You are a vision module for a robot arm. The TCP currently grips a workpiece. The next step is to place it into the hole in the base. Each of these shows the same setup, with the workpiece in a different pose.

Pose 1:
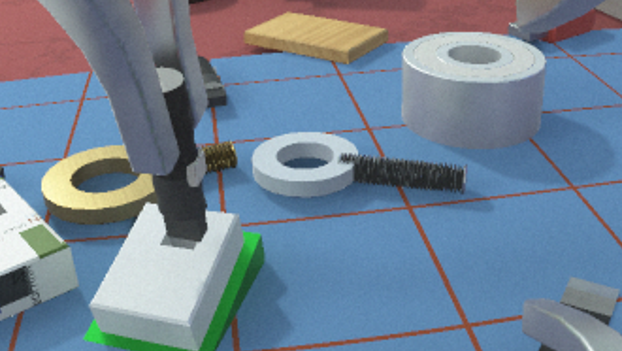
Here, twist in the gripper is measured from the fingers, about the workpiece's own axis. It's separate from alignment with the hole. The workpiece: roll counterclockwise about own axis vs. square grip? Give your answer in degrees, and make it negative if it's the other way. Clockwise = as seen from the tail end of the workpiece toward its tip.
0.0
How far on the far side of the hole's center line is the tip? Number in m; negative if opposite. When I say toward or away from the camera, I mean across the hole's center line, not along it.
-0.004
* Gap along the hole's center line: 0.006 m

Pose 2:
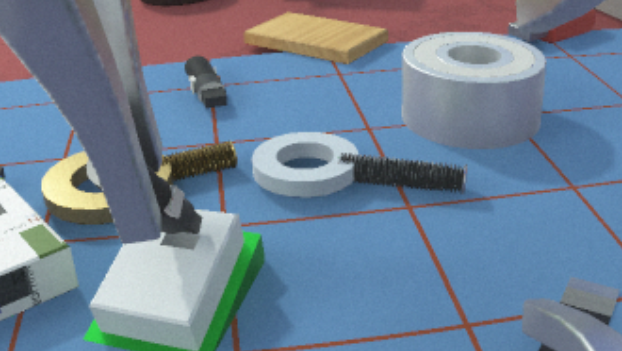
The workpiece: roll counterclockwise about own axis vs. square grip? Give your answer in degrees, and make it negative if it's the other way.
-24.6
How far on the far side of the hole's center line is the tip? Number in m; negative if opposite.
0.003
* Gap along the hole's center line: 0.001 m

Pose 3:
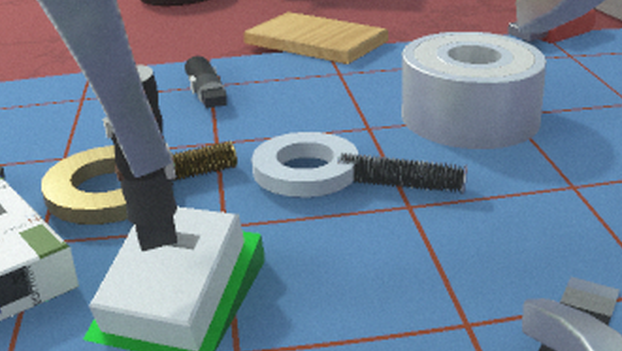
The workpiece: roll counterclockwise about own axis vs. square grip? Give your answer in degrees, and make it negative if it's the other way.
-0.8
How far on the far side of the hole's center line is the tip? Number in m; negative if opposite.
-0.006
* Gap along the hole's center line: 0.007 m

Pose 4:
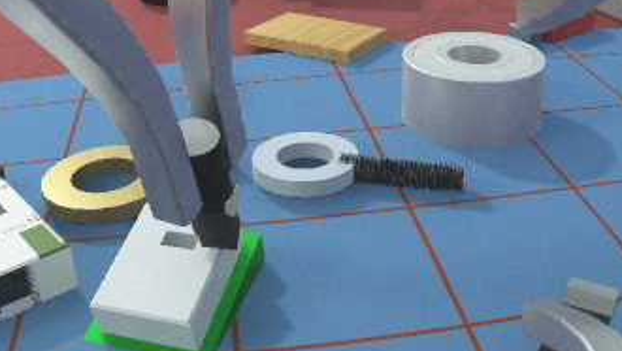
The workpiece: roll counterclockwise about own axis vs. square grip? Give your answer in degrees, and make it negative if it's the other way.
19.2
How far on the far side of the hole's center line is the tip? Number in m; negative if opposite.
-0.004
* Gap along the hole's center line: 0.001 m

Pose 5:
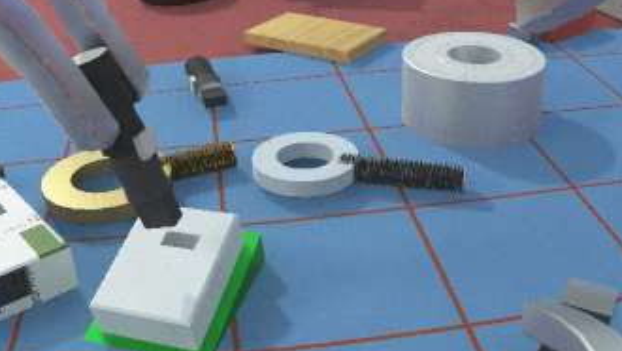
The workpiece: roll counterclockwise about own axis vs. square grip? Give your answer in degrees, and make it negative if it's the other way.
1.1
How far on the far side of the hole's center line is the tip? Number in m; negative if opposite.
-0.003
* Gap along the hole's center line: 0.009 m

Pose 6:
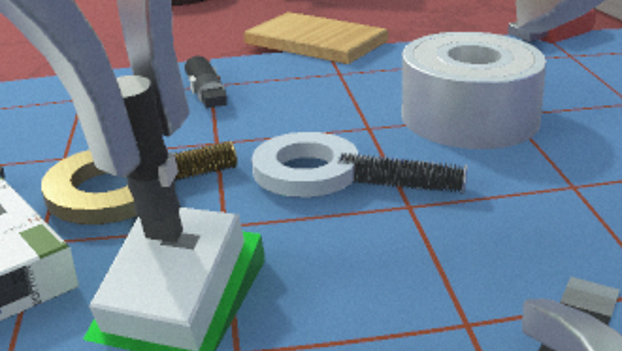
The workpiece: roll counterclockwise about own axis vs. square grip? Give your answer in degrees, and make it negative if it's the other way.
18.8
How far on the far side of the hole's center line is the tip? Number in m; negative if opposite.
0.003
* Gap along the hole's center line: 0.000 m

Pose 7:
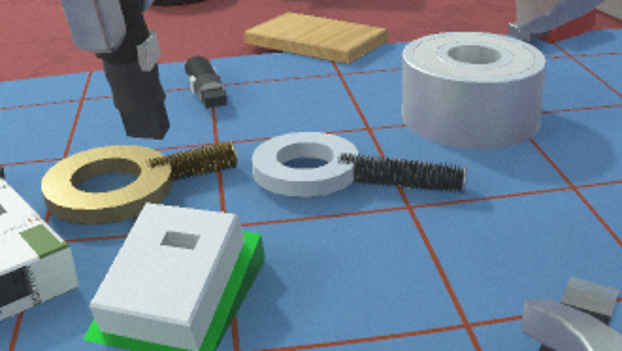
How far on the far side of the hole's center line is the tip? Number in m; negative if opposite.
0.000
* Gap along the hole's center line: 0.029 m
